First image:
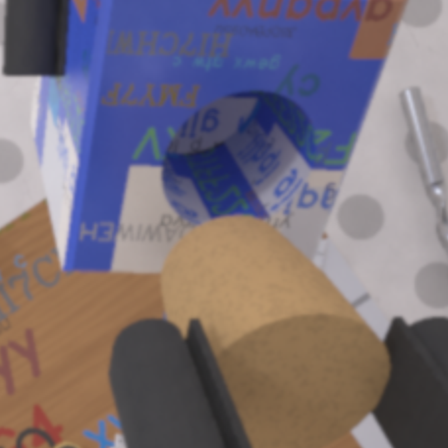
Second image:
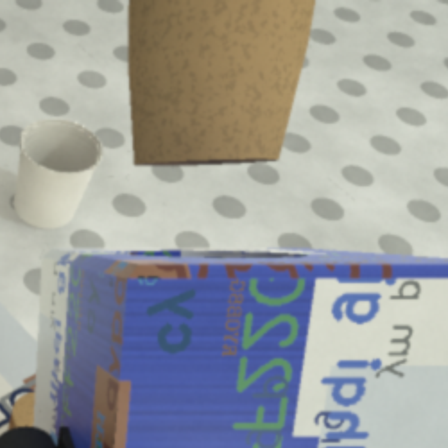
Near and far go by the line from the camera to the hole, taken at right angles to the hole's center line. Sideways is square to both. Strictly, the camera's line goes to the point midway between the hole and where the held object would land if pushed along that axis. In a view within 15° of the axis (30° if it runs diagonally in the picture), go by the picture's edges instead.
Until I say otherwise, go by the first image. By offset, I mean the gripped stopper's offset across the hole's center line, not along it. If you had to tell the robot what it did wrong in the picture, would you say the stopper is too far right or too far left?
I'd say it's too far left.
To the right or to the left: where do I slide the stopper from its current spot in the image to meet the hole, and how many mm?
To the right, 10.7 mm
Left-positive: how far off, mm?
10.7 mm
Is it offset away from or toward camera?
Away
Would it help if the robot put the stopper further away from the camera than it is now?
No
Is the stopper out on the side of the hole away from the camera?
Yes
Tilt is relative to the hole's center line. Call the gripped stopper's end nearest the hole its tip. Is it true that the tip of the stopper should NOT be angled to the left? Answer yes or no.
yes
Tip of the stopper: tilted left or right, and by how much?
Left by 1.8°
